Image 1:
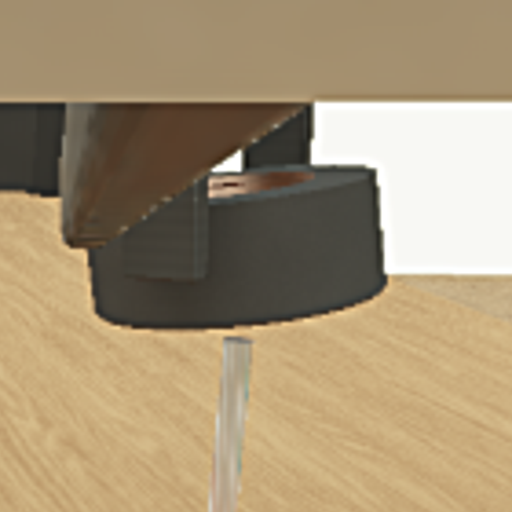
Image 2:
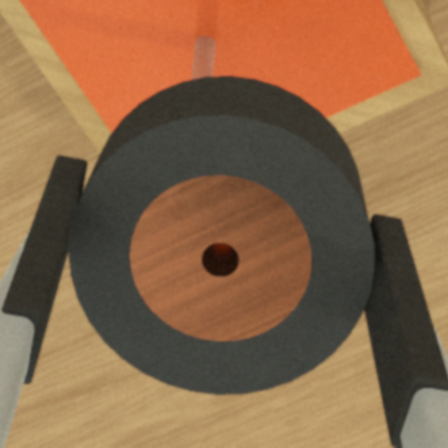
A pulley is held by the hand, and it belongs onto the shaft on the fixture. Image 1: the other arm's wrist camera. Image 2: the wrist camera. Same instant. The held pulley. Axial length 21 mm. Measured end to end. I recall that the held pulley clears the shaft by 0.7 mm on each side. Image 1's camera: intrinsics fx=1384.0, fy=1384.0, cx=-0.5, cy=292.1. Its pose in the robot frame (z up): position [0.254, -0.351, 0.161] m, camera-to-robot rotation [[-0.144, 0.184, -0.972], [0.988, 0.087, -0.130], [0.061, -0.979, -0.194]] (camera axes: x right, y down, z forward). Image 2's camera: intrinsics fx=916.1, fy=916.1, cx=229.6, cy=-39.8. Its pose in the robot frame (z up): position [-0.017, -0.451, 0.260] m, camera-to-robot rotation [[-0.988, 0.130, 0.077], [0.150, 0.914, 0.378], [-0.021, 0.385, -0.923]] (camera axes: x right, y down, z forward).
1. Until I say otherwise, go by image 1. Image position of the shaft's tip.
(238, 339)

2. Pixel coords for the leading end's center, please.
(238, 298)

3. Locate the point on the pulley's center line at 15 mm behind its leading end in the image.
(229, 217)

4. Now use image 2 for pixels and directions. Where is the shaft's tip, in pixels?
(191, 190)

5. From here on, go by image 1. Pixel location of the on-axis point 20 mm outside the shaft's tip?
(249, 228)

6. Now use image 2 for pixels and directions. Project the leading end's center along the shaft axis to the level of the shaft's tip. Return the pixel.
(227, 184)

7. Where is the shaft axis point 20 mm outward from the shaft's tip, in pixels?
(184, 259)

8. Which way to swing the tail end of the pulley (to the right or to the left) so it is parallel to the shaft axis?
Right

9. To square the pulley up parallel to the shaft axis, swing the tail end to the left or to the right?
Right

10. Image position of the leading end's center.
(226, 203)

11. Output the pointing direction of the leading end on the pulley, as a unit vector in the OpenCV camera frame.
[0.05, -0.20, 0.98]

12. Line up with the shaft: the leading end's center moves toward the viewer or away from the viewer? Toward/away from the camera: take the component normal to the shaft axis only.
Away

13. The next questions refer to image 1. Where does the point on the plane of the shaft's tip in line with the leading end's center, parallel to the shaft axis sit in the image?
(235, 330)

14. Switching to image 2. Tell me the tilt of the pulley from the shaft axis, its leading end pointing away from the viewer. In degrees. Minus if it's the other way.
11

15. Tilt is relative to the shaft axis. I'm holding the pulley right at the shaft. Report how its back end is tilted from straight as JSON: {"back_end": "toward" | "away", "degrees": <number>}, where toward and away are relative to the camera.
{"back_end": "toward", "degrees": 11}

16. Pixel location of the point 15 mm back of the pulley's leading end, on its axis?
(222, 242)
